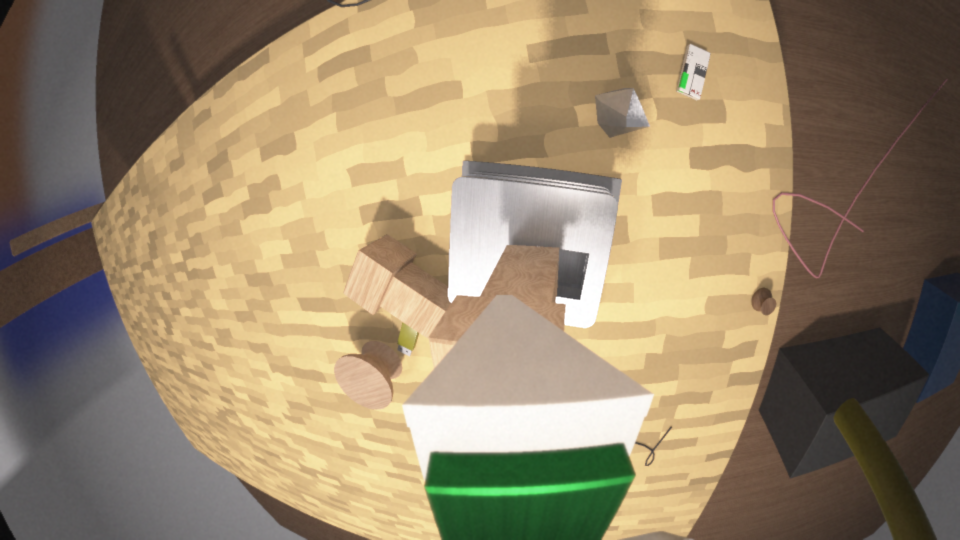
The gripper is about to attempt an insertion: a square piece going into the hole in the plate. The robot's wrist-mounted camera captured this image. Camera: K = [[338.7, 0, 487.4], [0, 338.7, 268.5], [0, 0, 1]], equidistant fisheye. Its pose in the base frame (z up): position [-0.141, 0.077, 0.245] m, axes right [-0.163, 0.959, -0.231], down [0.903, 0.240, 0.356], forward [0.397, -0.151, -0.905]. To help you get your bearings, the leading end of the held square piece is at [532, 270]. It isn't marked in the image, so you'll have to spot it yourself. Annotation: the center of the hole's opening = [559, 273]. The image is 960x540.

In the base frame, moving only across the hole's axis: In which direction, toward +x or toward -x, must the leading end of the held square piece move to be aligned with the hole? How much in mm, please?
0.7 mm -x
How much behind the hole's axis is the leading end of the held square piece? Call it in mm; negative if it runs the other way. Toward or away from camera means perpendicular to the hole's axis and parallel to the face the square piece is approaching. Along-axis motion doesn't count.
-0.2
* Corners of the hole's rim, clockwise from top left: [537, 245], [589, 253], [580, 300], [531, 293]
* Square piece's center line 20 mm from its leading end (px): [528, 285]
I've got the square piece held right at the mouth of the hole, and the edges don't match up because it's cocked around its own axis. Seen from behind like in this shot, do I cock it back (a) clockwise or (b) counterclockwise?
a
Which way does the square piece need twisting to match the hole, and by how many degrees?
Clockwise, 5°
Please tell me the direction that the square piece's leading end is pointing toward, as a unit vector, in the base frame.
[-0.07, 0.00, -1.00]
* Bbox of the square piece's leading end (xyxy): [506, 244, 559, 294]
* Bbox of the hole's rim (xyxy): [531, 245, 589, 300]
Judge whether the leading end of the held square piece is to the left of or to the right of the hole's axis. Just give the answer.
Left
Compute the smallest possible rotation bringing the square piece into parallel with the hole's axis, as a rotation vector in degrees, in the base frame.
[0, -4, 0]
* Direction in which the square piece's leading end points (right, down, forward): [0.24, -0.42, 0.88]
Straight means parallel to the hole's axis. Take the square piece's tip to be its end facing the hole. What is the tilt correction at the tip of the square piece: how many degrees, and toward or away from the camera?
4° away from the camera
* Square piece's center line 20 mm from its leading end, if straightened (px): [528, 282]
